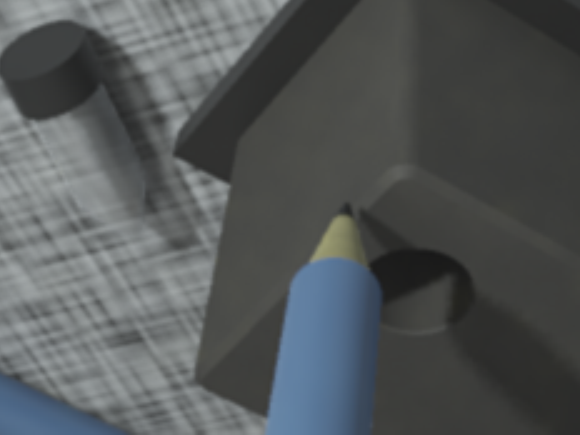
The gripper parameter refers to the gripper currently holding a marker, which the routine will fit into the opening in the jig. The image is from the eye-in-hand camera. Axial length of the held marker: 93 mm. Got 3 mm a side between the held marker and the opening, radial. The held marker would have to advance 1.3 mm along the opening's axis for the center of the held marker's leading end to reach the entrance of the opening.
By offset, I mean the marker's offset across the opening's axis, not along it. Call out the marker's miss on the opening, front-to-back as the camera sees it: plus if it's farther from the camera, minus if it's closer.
-18.2 mm
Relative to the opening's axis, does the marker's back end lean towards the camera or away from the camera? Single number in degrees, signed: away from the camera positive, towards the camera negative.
-9
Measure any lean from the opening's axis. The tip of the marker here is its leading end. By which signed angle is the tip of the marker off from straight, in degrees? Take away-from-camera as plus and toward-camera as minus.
+9°
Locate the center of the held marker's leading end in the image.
[346, 205]
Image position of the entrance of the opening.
[415, 292]
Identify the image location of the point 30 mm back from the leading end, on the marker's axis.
[327, 365]
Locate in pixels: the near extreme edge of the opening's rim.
[417, 250]
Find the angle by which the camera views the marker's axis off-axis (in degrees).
37°
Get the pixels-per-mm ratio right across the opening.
6.8
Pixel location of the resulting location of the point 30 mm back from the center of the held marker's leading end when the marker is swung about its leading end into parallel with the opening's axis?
[332, 394]
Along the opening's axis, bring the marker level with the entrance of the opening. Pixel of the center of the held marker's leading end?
[347, 198]
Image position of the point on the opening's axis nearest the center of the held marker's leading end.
[415, 299]
